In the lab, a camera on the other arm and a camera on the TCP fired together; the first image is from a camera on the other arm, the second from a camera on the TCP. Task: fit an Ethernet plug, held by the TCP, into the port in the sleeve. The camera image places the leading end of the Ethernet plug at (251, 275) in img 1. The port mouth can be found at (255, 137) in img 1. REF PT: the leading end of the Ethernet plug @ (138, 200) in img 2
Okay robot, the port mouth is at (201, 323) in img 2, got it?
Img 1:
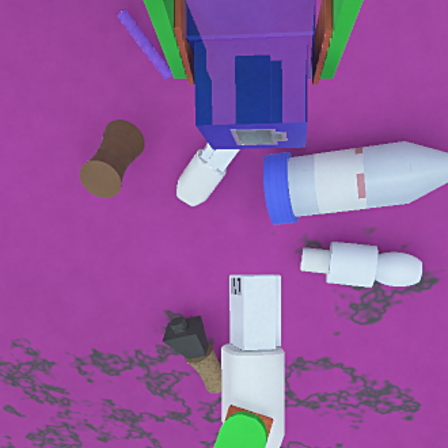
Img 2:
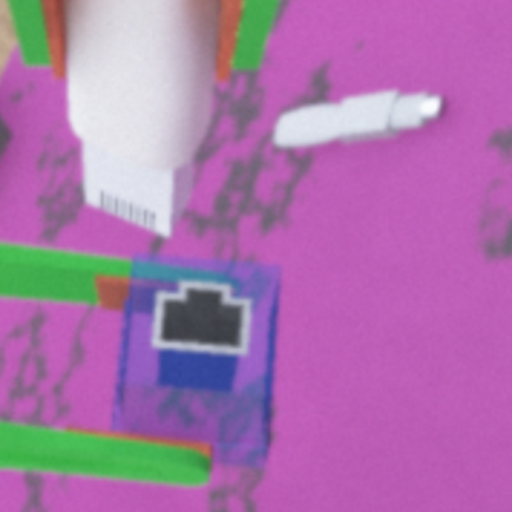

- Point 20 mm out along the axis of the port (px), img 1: (255, 229)
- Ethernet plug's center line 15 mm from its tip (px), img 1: (252, 347)
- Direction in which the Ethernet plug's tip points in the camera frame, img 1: [-0.01, -1.00, -0.09]
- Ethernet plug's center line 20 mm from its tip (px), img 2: (140, 91)
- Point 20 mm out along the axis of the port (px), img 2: (211, 248)
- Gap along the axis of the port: 29.9 mm
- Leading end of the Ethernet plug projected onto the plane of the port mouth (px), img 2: (136, 319)
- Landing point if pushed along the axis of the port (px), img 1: (250, 125)

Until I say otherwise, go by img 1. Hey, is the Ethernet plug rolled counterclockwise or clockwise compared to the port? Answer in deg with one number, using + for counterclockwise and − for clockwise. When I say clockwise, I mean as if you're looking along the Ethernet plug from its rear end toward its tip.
-21

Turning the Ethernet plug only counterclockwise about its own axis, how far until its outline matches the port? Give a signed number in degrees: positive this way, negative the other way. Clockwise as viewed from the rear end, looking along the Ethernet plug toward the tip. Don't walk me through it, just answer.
21

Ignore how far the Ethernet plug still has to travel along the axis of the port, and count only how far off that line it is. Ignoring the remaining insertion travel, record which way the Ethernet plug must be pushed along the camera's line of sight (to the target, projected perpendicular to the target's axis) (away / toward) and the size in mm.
Away, 9.9 mm

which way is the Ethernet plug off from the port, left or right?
left

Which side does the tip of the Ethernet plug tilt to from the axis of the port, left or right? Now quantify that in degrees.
0 degrees
